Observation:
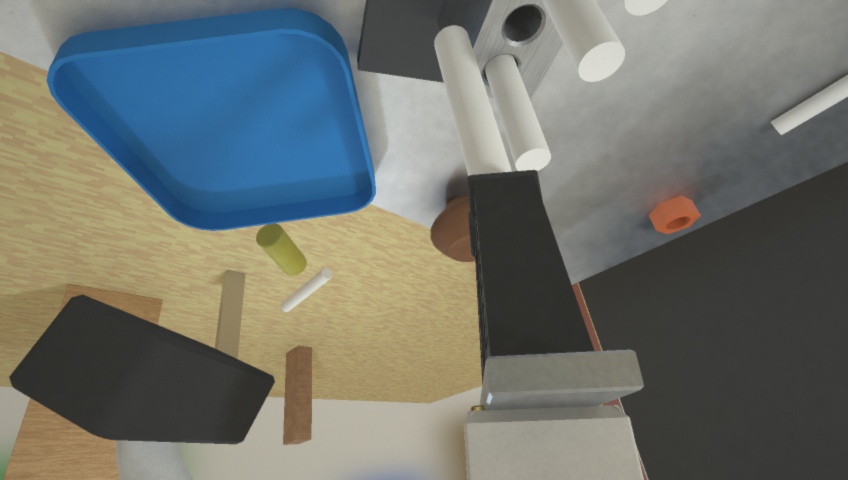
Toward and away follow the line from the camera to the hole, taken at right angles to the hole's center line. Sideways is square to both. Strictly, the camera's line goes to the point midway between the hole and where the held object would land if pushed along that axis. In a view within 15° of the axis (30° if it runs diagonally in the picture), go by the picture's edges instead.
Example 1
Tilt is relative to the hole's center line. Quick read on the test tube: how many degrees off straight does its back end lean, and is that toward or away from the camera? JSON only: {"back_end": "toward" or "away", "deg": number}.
{"back_end": "away", "deg": 3.9}
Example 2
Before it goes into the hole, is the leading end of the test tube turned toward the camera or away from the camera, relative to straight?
toward
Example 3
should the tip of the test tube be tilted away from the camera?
yes
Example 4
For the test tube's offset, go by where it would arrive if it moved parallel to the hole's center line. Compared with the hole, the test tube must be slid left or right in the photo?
Right
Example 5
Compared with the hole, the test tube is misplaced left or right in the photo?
Left
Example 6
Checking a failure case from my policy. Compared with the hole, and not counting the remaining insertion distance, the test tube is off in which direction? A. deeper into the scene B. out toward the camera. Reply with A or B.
B
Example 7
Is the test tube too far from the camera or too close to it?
Too close to the camera, by 13.6 mm.
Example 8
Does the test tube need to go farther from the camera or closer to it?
Farther from the camera, by 13.6 mm.
